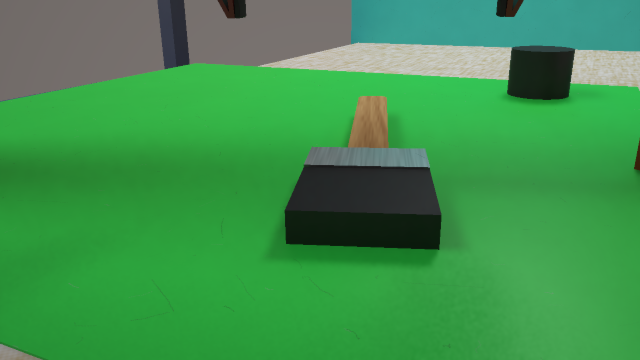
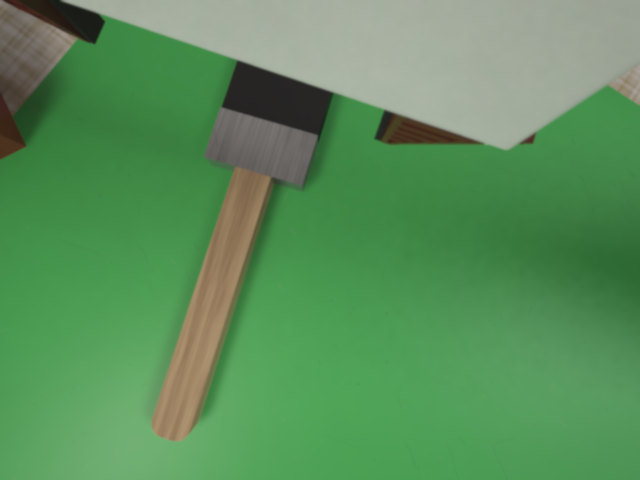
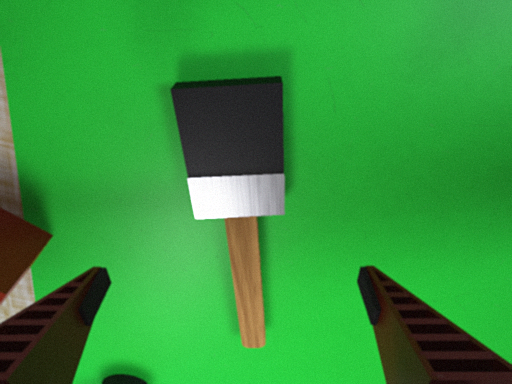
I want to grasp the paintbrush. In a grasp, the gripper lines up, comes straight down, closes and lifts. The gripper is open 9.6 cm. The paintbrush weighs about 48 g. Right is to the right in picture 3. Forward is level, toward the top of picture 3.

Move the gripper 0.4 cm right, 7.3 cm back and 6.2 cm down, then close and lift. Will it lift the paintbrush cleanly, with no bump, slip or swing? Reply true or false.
true

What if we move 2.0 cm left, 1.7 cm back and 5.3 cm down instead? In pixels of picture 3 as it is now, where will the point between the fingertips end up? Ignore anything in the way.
[205, 222]

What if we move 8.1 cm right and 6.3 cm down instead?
[388, 187]
